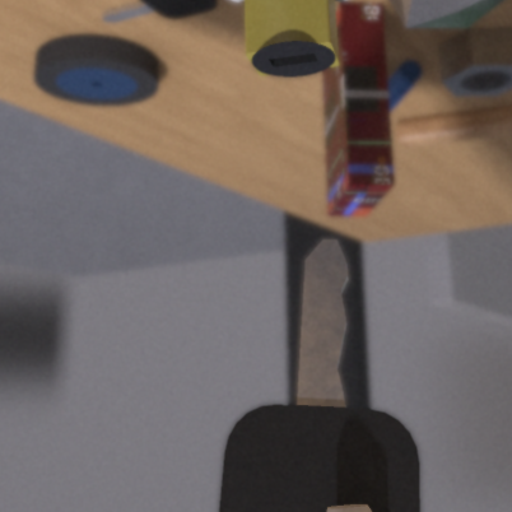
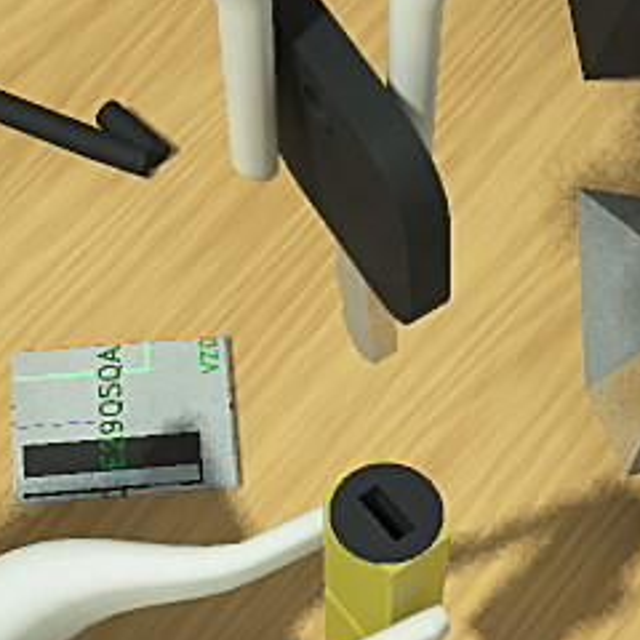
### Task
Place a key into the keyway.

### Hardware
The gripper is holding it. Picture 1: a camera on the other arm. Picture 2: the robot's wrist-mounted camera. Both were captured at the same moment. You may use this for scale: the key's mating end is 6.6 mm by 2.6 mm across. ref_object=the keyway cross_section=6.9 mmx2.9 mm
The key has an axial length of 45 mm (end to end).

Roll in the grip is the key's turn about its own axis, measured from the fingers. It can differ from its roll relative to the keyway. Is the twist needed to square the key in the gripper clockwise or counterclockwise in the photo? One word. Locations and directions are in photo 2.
clockwise
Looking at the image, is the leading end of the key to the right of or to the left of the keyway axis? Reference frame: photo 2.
Left
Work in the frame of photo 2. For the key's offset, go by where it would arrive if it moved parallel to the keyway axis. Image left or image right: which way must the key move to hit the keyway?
Image right
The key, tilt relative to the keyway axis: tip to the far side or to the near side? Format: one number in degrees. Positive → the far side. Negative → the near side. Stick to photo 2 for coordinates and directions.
8.4
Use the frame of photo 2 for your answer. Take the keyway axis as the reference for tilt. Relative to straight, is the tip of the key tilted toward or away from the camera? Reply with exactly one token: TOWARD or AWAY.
AWAY
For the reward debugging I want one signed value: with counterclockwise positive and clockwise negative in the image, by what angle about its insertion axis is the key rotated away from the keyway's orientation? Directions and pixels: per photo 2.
-5.8°
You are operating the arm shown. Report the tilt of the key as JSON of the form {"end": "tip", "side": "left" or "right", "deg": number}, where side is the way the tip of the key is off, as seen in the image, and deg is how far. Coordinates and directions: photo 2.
{"end": "tip", "side": "right", "deg": 3.5}
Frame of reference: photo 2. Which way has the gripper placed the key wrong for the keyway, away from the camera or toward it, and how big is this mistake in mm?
Away from the camera, 3.2 mm.
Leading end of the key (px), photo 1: (330, 241)
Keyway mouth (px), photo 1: (293, 60)
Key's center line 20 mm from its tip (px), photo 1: (324, 393)
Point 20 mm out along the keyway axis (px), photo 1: (299, 189)
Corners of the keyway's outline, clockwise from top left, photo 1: (268, 59), (314, 52), (318, 60), (273, 66)
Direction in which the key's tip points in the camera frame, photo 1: [0.06, -0.90, 0.43]
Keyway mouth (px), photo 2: (386, 512)
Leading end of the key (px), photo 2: (369, 344)
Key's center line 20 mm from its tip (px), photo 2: (357, 241)
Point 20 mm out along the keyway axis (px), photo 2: (391, 417)
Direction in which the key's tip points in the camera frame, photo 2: [0.07, 0.34, 0.94]
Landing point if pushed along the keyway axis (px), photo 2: (365, 486)
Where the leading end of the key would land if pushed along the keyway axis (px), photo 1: (320, 57)
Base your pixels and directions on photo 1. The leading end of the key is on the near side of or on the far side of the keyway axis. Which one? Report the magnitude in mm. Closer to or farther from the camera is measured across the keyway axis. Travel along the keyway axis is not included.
0.5 mm to the near side
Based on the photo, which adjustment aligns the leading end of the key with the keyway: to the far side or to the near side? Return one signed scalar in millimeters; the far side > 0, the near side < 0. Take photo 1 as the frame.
0.5
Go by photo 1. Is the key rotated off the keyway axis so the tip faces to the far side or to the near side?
Far side
